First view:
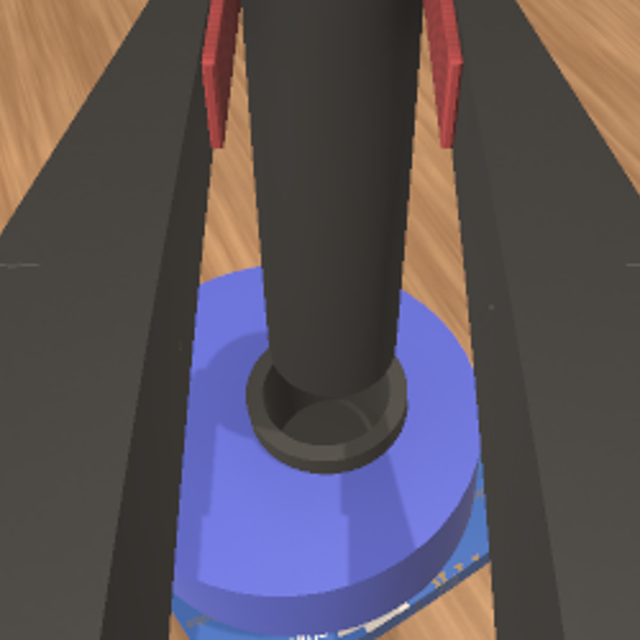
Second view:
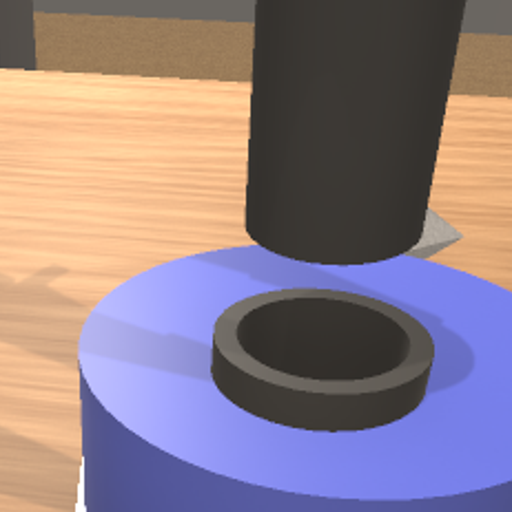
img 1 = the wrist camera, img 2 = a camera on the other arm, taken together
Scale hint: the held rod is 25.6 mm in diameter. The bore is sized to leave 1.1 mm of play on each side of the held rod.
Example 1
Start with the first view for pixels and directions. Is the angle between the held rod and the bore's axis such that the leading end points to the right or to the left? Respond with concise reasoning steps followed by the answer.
Leading end at [332, 343]
50 mm back along its center line: [332, 180]
If it were straight, that would be at [312, 180]
The difference has a component of 19.6 px to the right
At about 6.07 px/mm, that's 19.6 / 6.07 = 3.2 mm
Its top leans asin(3.2 / 50) = 4° that way, so its leading end points to the left
Answer: left

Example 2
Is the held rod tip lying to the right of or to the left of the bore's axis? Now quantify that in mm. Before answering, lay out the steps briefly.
Leading end at [332, 343], bore at [326, 390]
Gap along the axis ≈ 19.5 mm
Pushed straight in, it lands at [338, 389]
Its miss has a component of 12.0 px to the right
Scale that way ≈ 4.62 px/mm
Offset = 12.0 / 4.62 = 2.6 mm
Answer: 2.6 mm right

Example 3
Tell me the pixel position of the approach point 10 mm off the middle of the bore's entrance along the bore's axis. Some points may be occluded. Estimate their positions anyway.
[322, 367]

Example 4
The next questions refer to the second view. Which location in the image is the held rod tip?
[332, 223]

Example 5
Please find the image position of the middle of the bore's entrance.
[322, 336]

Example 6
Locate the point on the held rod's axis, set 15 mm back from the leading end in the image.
[345, 118]

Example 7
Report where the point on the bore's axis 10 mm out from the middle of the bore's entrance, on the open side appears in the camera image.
[331, 278]

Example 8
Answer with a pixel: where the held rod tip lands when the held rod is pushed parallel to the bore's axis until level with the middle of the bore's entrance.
[315, 342]
